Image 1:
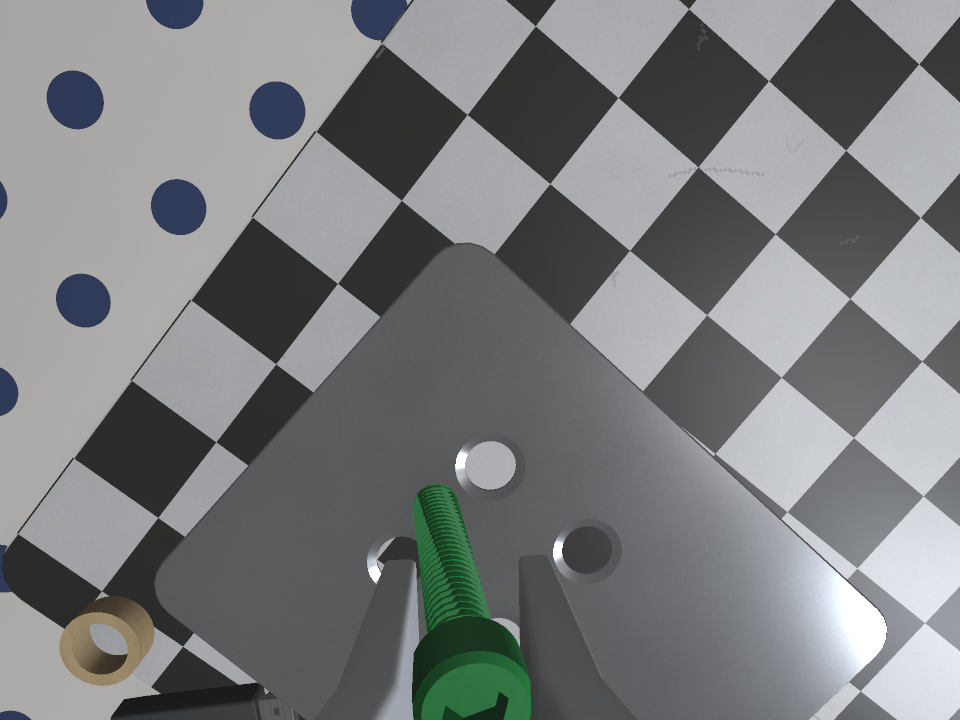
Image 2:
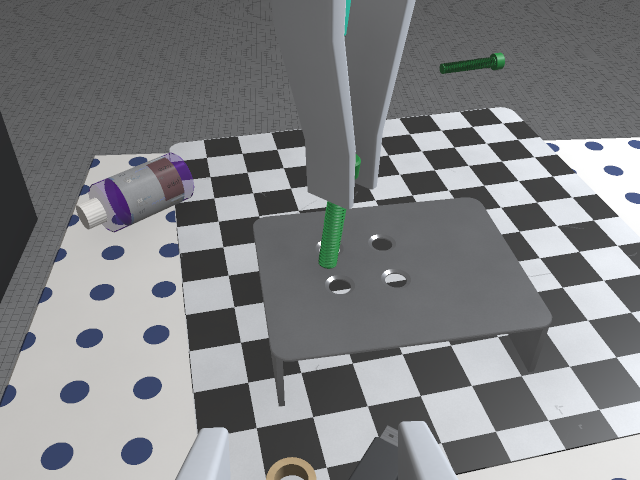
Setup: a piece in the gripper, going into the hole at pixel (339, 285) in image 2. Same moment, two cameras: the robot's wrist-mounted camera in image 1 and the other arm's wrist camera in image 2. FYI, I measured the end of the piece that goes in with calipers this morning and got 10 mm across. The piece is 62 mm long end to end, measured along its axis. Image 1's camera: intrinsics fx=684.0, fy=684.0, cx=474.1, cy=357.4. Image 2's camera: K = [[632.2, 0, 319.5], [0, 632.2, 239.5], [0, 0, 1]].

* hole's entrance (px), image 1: (401, 562)
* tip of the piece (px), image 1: (435, 504)
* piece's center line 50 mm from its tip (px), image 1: (463, 649)
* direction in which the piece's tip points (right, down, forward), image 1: [-0.13, -0.21, 0.97]
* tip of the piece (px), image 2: (327, 263)
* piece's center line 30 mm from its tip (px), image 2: (335, 215)
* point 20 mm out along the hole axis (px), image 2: (341, 254)
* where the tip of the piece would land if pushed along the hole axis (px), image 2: (327, 265)
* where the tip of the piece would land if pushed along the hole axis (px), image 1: (435, 501)

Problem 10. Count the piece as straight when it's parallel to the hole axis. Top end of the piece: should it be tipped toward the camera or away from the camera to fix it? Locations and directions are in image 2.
toward

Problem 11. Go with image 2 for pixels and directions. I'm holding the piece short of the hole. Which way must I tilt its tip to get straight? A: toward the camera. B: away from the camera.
B

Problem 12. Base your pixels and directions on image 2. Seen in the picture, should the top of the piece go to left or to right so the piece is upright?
left

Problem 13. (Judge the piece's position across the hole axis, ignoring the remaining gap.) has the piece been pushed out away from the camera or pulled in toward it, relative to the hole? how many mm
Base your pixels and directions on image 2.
pushed out away from the camera, 14.3 mm

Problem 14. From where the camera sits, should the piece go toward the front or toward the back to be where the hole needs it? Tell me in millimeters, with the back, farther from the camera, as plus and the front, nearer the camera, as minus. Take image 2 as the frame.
-14.3 mm

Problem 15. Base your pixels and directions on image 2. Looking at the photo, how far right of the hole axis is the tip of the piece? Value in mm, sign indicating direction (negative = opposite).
-6.7
